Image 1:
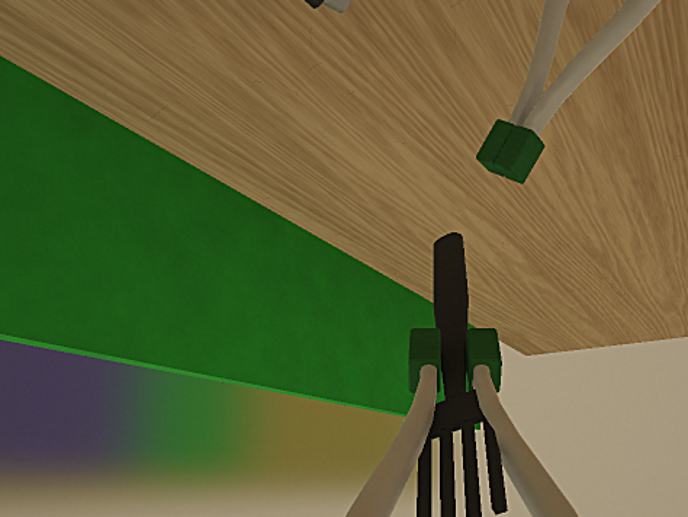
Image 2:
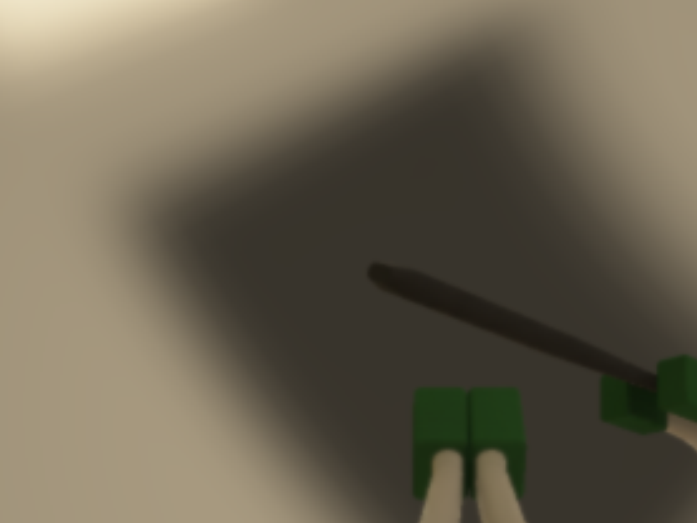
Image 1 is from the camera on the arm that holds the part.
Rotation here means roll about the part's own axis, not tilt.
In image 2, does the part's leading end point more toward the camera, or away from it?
Toward
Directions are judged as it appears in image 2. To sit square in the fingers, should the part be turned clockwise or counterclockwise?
Counterclockwise
